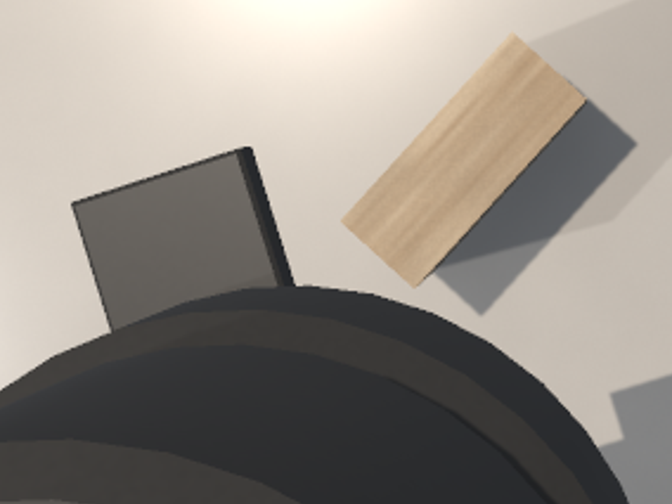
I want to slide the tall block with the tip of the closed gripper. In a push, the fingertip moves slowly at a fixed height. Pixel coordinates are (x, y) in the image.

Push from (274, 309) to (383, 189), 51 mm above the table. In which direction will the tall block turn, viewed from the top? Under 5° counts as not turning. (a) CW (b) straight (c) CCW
a
